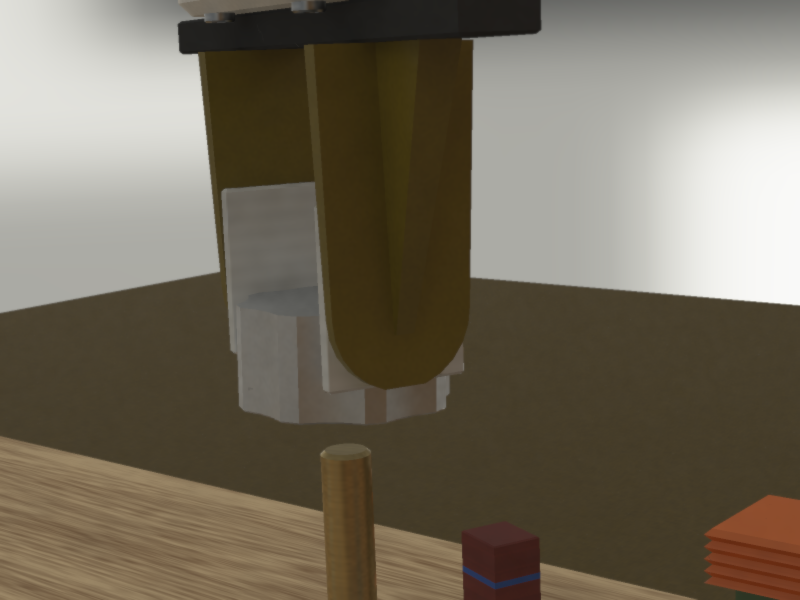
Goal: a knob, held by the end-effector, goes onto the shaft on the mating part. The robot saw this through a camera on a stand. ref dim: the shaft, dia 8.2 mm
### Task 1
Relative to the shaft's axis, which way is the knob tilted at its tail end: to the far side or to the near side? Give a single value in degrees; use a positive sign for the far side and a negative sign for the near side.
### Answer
+1
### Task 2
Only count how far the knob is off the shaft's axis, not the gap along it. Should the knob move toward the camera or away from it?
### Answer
toward
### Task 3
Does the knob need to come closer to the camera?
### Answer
Yes.
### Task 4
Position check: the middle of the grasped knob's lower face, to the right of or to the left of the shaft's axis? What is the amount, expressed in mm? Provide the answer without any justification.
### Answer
Right, 0.4 mm
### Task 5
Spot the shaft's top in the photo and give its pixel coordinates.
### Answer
(345, 449)
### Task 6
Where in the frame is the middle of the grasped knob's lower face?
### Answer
(345, 401)
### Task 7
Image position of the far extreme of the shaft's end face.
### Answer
(345, 443)
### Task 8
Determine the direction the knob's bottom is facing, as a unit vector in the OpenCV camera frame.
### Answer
[0.01, 0.99, 0.15]
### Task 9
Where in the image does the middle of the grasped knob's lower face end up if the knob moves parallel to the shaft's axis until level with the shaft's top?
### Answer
(348, 446)
